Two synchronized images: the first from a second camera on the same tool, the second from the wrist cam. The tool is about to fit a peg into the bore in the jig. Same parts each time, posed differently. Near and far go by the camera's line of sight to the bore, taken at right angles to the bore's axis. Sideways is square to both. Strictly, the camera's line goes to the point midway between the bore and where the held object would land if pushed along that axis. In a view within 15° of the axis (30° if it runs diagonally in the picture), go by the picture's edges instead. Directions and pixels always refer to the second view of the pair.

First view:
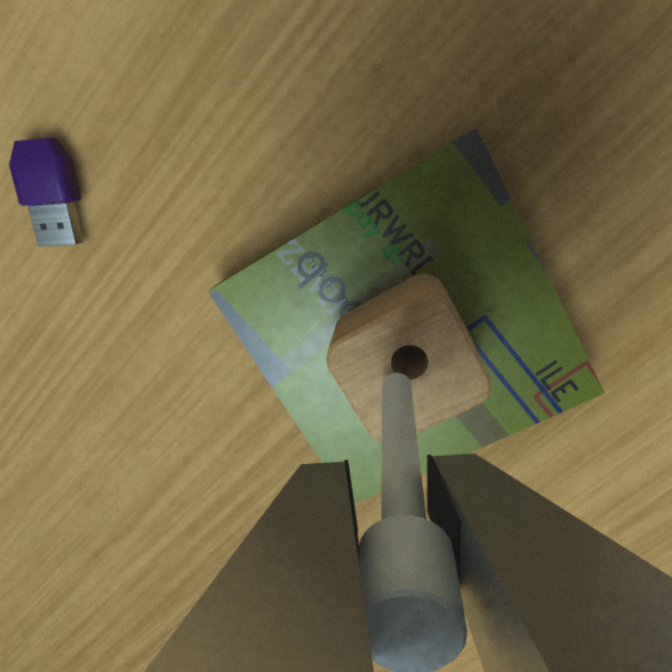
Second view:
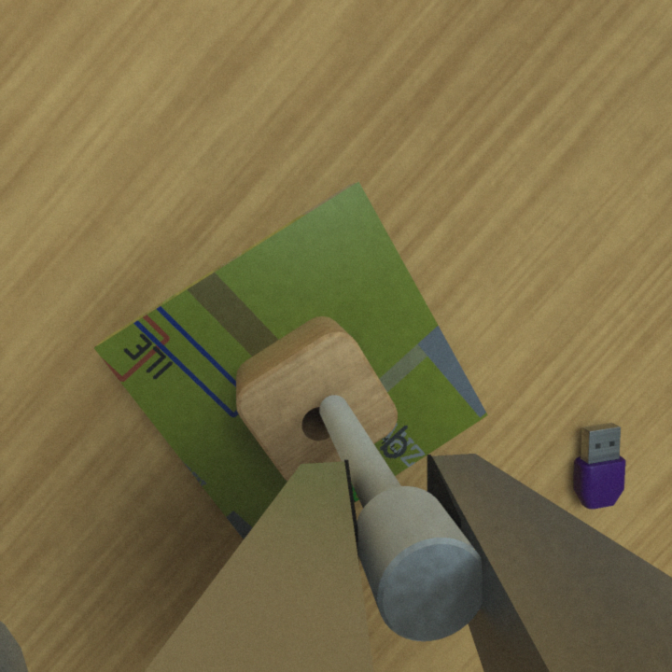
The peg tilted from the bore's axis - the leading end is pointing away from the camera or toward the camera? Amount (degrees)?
Away, 2°

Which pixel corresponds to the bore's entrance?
x=319, y=424

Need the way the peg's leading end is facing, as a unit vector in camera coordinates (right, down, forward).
[-0.17, -0.19, 0.97]

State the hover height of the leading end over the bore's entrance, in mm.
3 mm

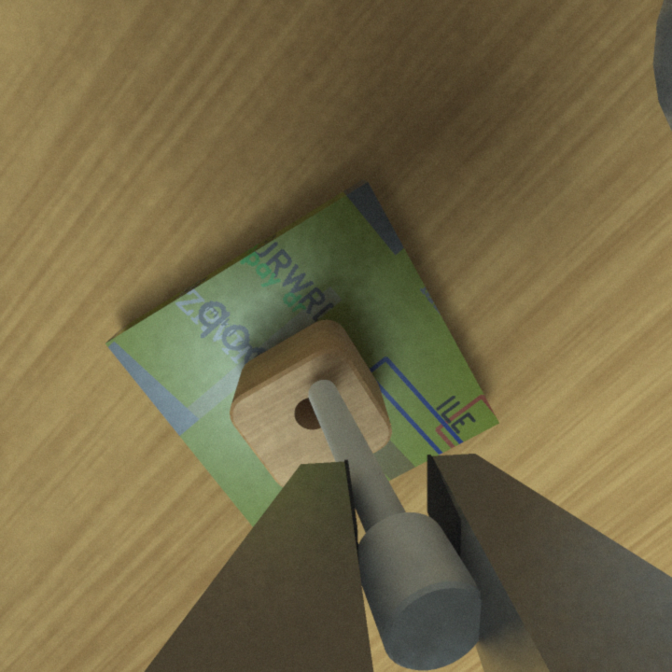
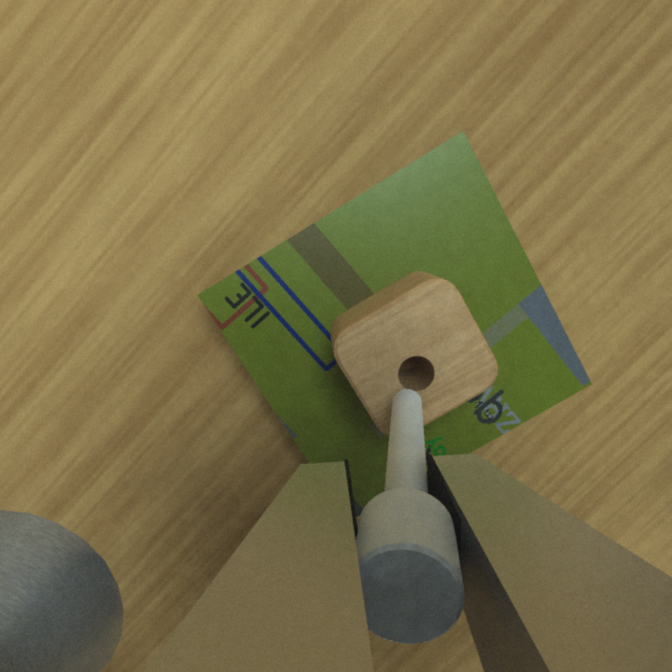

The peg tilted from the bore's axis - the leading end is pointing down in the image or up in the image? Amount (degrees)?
Up, 1°

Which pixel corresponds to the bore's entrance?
x=416, y=373

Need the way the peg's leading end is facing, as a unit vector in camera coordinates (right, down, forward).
[0.14, -0.22, 0.97]

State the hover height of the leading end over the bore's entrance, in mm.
2 mm

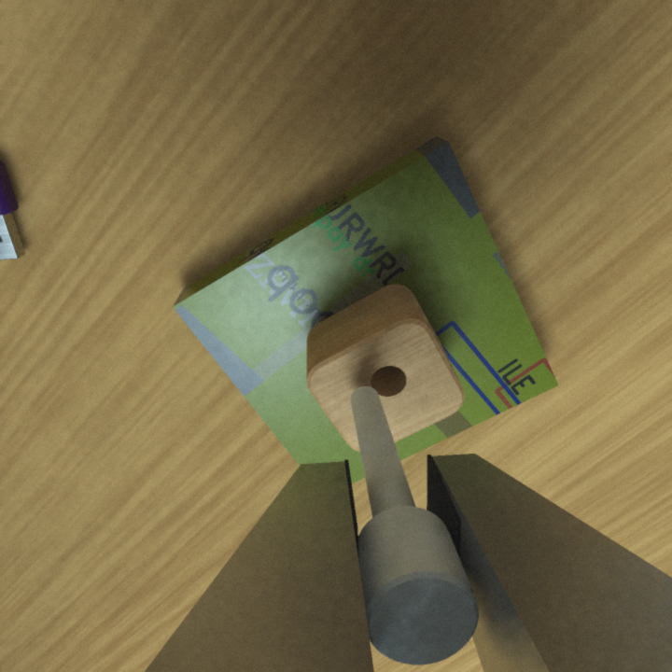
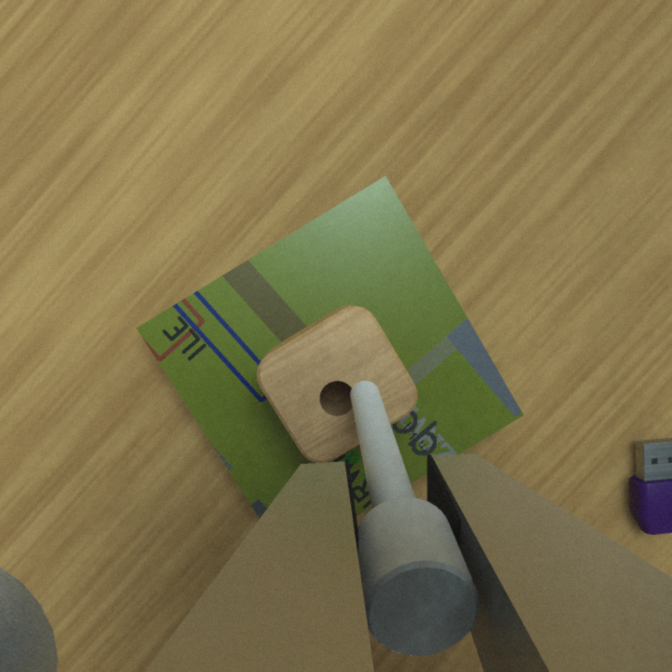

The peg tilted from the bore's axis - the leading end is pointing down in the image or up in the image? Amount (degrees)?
Up, 11°

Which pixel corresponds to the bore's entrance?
x=337, y=398

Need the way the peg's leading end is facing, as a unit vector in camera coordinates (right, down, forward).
[-0.04, -0.28, 0.96]

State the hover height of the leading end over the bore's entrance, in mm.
5 mm
